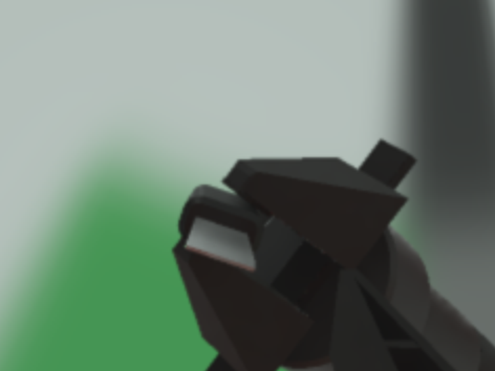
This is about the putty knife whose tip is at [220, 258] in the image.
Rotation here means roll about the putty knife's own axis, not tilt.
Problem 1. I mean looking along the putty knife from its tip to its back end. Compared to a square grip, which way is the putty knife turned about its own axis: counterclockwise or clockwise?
counterclockwise

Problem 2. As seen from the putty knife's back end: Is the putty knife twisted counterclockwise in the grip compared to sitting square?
no
